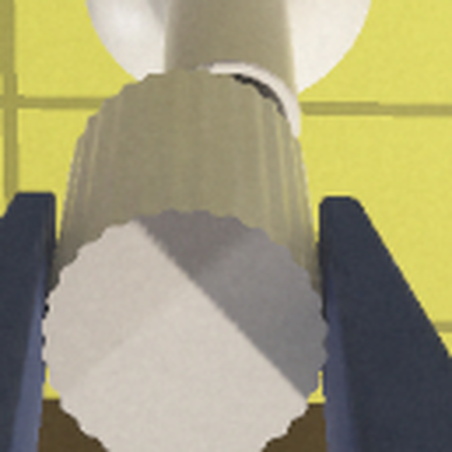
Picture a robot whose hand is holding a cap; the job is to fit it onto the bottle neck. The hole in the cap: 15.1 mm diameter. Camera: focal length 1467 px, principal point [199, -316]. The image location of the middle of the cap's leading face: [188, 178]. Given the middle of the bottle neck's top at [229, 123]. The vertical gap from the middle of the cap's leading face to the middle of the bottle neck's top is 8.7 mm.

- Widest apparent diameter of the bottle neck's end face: 142 px
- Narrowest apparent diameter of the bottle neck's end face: 122 px
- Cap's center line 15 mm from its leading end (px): [186, 275]
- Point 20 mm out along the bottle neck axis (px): [231, 267]
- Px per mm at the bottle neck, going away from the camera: 9.2
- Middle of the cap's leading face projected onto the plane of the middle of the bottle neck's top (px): [189, 121]
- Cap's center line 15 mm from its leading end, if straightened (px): [184, 296]
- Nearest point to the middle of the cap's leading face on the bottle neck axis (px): [230, 181]
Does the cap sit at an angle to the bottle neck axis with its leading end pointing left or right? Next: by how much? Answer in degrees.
0°
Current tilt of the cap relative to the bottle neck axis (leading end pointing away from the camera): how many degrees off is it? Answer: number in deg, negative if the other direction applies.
+7
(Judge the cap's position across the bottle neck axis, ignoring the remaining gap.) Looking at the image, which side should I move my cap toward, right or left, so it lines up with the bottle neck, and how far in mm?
Right, 3.7 mm
